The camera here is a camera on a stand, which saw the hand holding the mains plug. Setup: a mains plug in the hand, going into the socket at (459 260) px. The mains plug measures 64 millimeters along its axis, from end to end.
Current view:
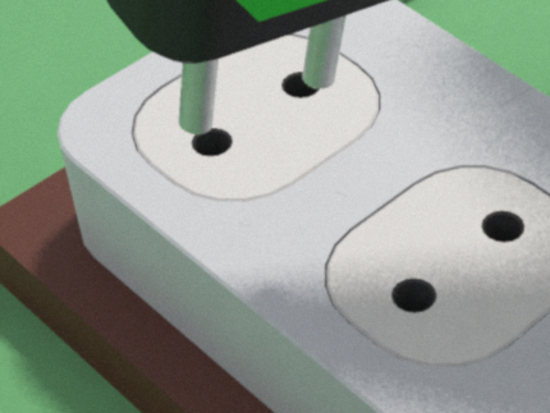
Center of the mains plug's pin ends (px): [258, 102]
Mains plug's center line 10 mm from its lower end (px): [265, 44]
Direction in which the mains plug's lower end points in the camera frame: [-0.17, 0.62, 0.76]
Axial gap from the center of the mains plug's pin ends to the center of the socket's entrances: 29.2 mm
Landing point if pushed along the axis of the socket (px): [271, 251]
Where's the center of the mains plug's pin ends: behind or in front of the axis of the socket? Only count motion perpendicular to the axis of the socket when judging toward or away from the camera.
Behind
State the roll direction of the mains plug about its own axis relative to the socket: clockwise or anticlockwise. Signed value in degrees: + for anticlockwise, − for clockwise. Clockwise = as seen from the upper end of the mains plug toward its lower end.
-9
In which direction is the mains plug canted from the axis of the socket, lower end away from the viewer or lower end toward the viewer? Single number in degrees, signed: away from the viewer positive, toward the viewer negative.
1
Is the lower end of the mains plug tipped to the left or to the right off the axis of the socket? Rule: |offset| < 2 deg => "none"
Left
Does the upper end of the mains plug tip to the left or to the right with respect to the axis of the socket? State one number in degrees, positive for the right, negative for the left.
9
